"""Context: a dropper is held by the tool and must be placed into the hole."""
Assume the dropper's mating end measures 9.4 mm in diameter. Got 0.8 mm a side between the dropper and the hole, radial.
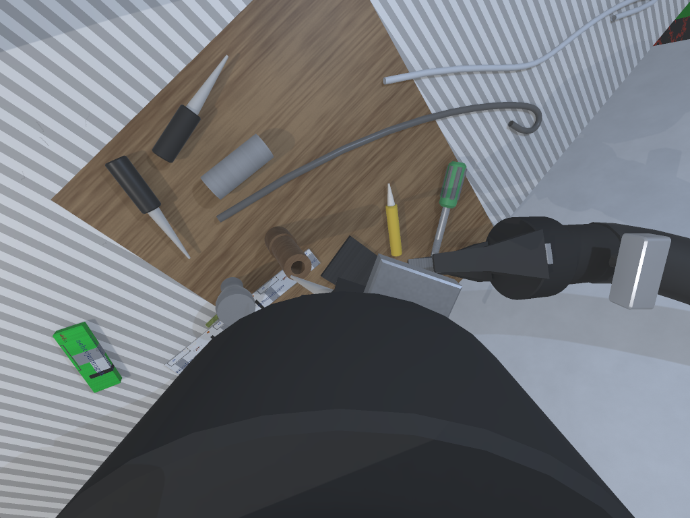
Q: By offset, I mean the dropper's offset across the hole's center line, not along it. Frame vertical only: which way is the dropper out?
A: Toward the top

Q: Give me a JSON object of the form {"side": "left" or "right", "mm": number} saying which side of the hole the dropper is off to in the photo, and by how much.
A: {"side": "left", "mm": 11.1}

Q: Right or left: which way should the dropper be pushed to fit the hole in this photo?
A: It should be pushed to the right.

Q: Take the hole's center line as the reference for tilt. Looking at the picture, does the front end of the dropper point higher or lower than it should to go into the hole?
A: lower
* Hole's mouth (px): (298,267)
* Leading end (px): (291,276)
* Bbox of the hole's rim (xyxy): [291, 260, 305, 274]
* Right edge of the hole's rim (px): (305,266)
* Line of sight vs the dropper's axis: 36°
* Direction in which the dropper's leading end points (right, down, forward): [-0.65, -0.23, 0.72]
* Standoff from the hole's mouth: 25.1 mm
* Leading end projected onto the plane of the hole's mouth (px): (283,263)
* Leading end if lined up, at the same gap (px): (307,280)
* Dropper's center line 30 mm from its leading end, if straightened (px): (303,296)
